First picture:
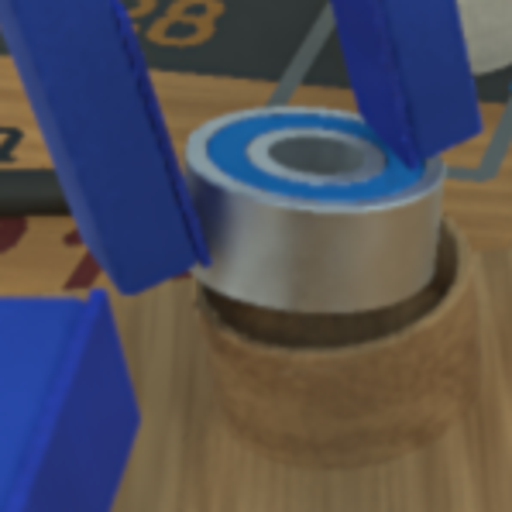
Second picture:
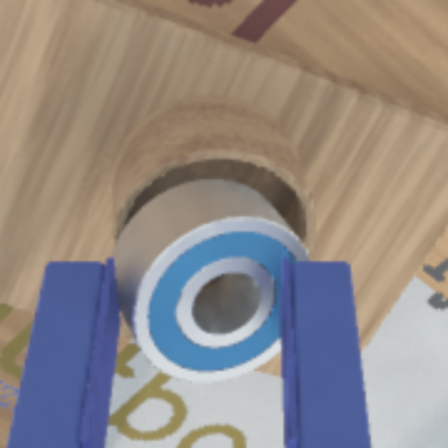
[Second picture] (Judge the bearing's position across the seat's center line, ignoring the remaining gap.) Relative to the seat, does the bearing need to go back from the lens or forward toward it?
Forward toward the lens, 1.1 mm.

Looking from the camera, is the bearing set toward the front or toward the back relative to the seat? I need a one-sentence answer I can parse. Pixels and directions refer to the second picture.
It is set toward the back.

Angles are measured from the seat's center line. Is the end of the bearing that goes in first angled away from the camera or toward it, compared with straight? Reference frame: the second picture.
away

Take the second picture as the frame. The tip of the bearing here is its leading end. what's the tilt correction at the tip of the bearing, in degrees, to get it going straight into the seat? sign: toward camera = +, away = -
+4°

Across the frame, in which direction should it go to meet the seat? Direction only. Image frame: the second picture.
right

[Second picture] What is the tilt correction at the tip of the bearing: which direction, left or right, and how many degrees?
Right, 15°
